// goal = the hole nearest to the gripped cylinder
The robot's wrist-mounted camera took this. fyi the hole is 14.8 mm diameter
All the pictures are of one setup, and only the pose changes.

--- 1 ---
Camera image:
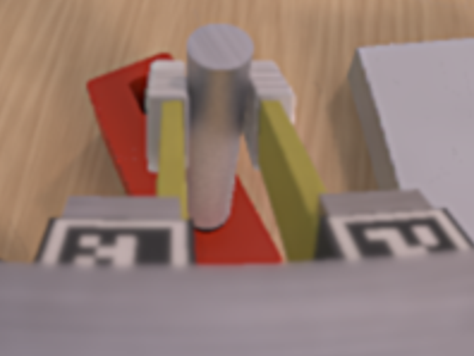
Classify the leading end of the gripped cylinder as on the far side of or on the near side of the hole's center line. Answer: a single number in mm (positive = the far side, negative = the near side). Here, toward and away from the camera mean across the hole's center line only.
-3.5
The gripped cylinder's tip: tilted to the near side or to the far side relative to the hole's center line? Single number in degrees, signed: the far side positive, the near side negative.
-8
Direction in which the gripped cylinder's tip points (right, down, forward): [0.02, 0.66, 0.75]

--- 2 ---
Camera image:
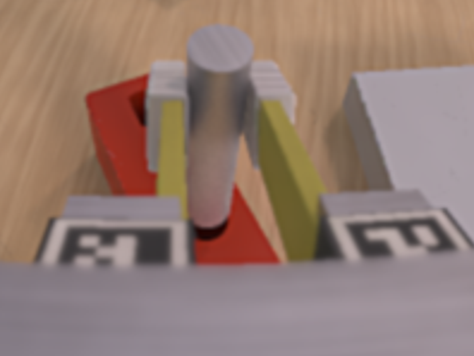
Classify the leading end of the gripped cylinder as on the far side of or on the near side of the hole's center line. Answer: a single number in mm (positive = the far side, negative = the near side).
0.1
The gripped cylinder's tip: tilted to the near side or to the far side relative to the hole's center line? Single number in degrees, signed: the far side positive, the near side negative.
0
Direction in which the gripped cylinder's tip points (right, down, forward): [0.02, 0.65, 0.76]

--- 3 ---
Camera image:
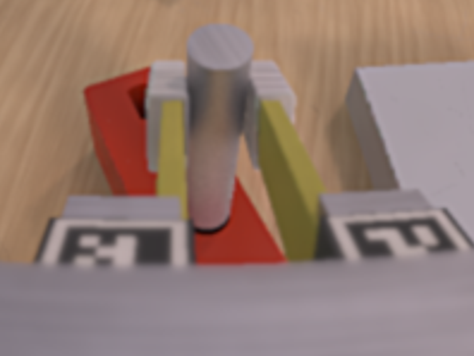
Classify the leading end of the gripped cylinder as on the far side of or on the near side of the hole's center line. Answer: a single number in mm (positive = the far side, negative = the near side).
0.0
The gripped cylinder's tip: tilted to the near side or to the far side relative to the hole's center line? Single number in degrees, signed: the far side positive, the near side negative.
0
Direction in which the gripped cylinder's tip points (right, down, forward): [0.02, 0.66, 0.75]

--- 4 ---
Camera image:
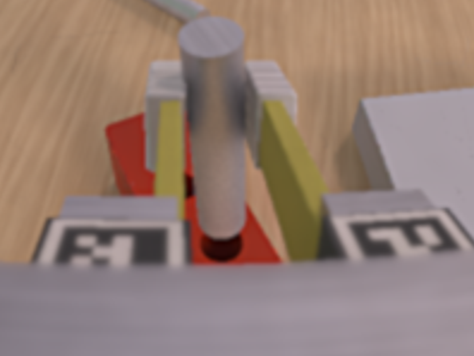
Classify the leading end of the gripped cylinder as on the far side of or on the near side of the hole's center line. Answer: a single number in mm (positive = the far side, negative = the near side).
-3.7
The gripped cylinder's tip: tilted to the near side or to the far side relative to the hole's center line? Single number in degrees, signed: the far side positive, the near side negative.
-3
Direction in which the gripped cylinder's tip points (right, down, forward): [0.11, 0.73, 0.68]

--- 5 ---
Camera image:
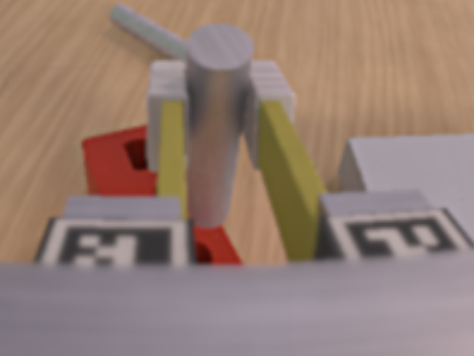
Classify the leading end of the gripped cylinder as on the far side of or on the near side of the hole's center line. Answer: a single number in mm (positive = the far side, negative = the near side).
7.7
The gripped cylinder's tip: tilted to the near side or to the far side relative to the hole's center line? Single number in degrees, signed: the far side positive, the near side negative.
11
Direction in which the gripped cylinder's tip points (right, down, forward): [0.02, 0.66, 0.75]

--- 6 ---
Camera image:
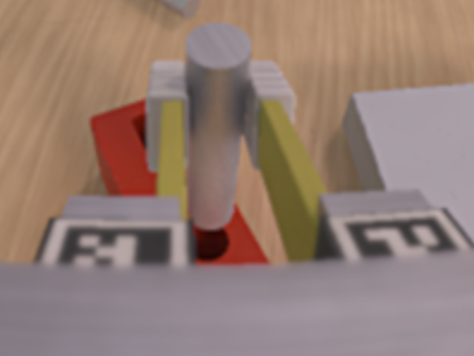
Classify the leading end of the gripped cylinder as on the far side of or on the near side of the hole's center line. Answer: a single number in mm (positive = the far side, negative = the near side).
2.2
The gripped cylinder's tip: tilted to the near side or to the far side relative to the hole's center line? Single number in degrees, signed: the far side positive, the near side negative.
0
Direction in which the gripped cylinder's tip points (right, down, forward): [0.04, 0.67, 0.74]

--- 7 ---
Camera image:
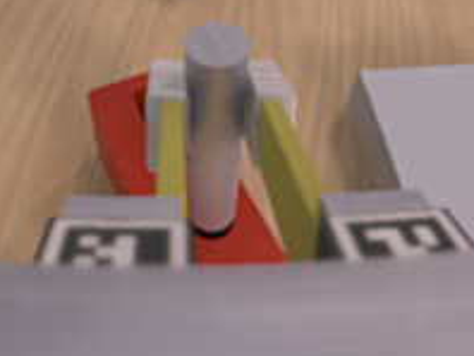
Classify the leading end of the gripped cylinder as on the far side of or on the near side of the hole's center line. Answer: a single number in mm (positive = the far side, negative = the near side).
0.1
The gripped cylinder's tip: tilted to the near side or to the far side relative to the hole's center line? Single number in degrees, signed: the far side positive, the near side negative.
-1
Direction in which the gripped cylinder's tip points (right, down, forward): [0.05, 0.68, 0.73]
